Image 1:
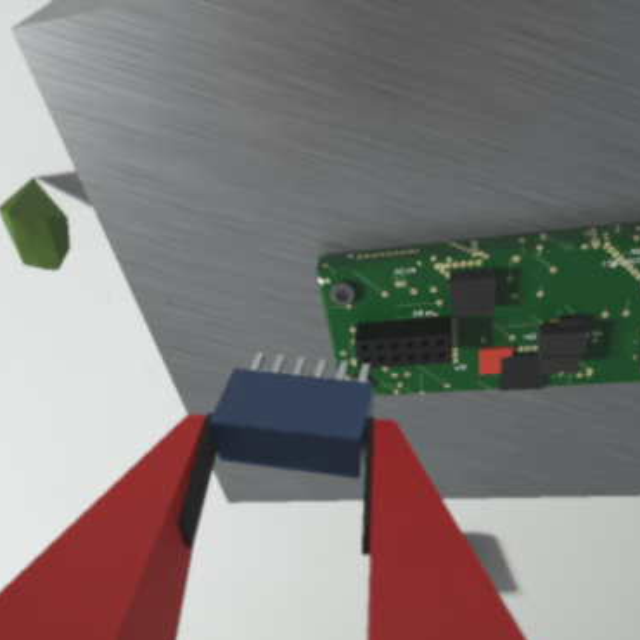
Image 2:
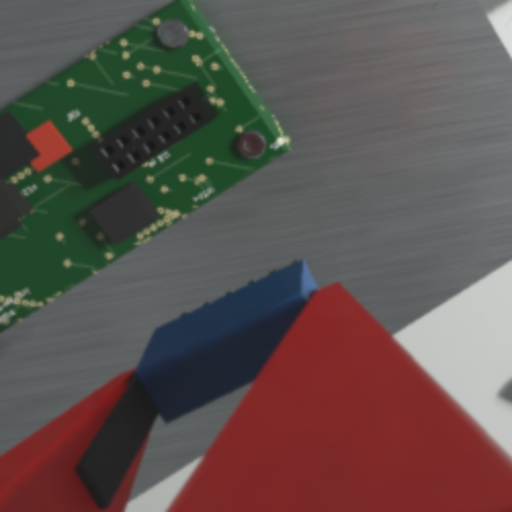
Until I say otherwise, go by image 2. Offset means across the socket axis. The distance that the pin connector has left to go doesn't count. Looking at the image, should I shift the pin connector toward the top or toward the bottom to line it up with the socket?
Shift it toward the top of the image.
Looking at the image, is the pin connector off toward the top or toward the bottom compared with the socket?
It's off toward the bottom of the image.
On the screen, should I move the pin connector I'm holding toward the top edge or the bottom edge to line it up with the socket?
top
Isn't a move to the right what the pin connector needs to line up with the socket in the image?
No
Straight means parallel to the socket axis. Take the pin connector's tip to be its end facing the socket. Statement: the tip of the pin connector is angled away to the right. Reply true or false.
false
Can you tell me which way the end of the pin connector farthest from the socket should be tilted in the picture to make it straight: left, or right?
Left
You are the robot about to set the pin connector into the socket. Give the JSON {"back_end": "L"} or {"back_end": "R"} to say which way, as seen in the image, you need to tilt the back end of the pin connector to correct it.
{"back_end": "L"}
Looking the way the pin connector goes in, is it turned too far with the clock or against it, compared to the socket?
With it
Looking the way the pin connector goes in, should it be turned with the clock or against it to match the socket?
Against it
